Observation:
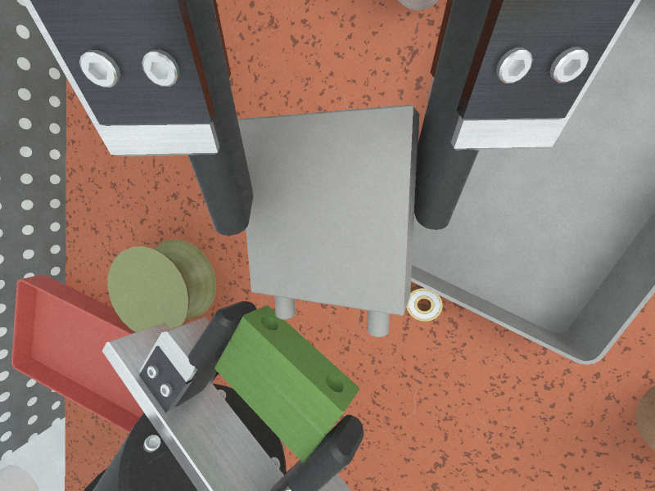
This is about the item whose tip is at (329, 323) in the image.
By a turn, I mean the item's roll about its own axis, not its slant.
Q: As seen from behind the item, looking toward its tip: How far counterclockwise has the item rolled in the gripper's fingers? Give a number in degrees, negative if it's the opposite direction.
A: -24
